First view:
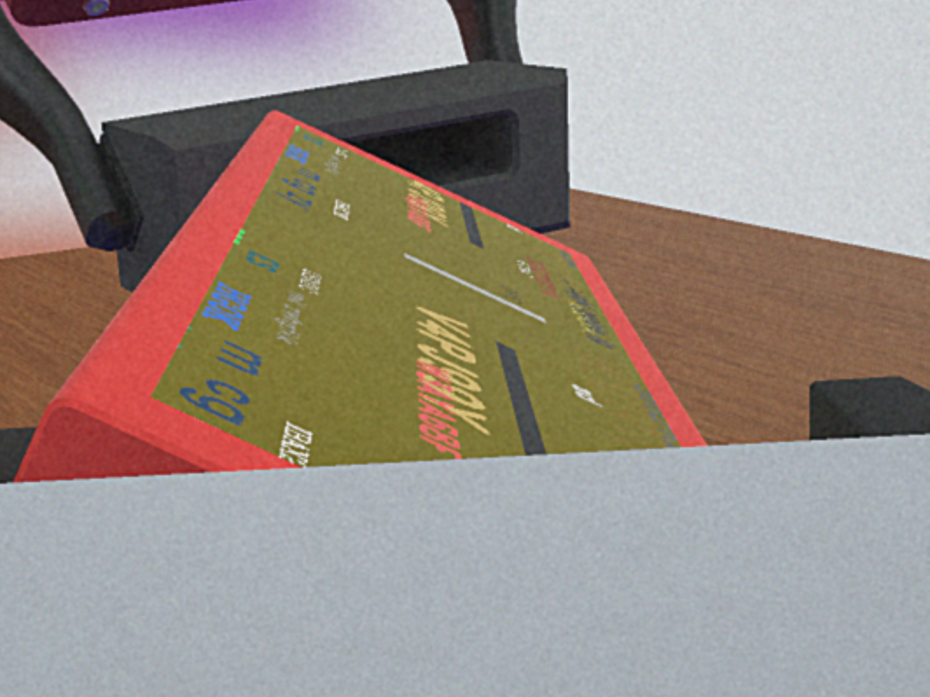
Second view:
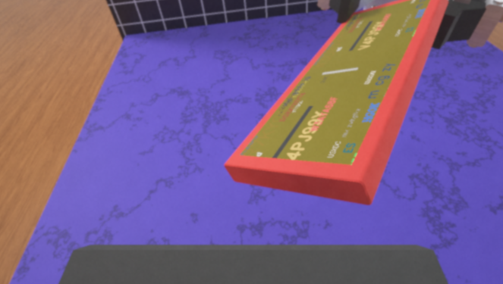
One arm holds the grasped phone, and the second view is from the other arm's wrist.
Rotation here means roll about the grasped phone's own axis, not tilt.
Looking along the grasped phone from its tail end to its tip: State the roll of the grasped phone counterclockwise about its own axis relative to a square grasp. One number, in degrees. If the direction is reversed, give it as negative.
-30.0
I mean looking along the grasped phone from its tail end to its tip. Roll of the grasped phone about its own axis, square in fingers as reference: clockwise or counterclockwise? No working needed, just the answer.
Clockwise
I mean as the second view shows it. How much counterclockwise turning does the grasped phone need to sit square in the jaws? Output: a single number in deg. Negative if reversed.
-30.0
